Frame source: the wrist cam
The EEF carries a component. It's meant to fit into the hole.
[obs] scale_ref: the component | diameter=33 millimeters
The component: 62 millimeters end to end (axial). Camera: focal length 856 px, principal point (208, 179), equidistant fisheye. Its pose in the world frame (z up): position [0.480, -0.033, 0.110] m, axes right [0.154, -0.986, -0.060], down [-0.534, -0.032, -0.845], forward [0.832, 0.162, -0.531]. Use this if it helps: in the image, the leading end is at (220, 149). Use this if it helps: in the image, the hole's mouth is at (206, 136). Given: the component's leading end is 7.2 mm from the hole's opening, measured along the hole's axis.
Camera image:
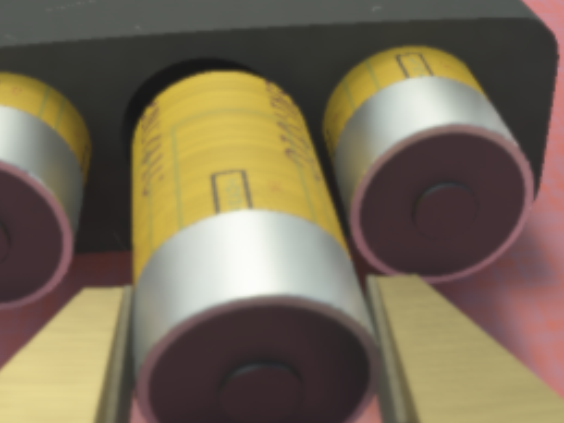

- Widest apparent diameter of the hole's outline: 171 px
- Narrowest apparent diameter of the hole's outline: 149 px
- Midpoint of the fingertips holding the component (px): (251, 308)
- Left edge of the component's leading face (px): (133, 156)
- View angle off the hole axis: 29 deg
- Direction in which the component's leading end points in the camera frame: [-0.07, -0.55, 0.83]
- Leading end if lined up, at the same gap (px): (207, 154)
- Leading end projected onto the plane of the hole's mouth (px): (219, 130)

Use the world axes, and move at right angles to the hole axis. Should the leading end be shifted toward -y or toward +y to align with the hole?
+y

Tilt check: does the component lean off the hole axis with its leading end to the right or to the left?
Left

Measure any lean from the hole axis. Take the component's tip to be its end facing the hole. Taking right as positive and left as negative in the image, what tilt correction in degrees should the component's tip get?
3°

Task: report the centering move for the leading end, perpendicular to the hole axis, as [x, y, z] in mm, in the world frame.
[-0.4, 2.5, -1.0]

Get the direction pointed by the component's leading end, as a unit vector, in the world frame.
[0.97, 0.23, 0.02]

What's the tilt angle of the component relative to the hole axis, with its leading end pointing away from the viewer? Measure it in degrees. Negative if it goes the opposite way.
-1

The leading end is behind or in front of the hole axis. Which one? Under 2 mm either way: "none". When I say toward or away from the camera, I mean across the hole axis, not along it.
none

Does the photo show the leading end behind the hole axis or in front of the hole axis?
In front
